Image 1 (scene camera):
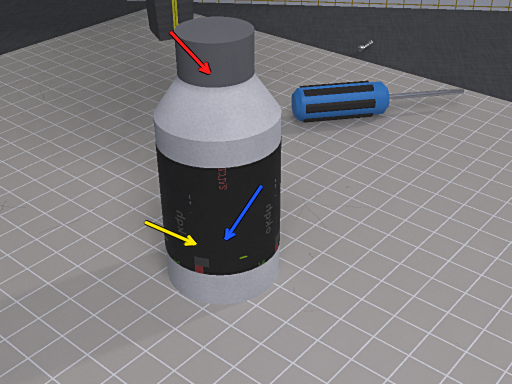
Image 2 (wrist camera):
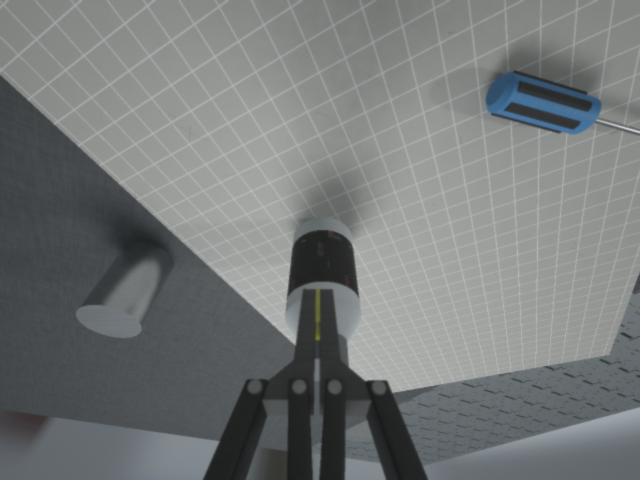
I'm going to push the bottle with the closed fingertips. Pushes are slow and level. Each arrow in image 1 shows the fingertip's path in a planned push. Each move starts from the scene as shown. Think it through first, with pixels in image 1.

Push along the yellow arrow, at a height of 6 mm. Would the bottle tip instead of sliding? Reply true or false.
Center of mass: [220, 176]
Path: [146, 222] to [194, 243]
The push is 6 mm up, and the edge of the base is 24 mm past the center of mass.
Tipping takes table friction over about 4.0, and most tables have less.
Answer: false

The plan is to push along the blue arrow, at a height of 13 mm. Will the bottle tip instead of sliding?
Center of mass: [220, 176]
Path: [261, 186] to [226, 238]
The push is 13 mm up, and the edge of the base is 24 mm past the center of mass.
Tipping takes table friction over about 1.8, and most tables have less.
Answer: No.
